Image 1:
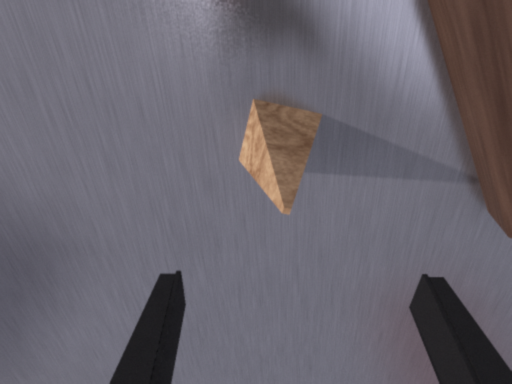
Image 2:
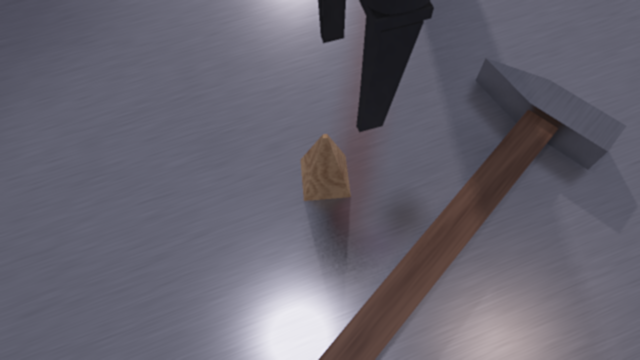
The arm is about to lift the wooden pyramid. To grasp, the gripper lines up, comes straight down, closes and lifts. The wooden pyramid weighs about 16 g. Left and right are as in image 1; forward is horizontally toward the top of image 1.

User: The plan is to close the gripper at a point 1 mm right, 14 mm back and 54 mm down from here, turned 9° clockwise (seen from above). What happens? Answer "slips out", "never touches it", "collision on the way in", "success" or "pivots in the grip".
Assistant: success
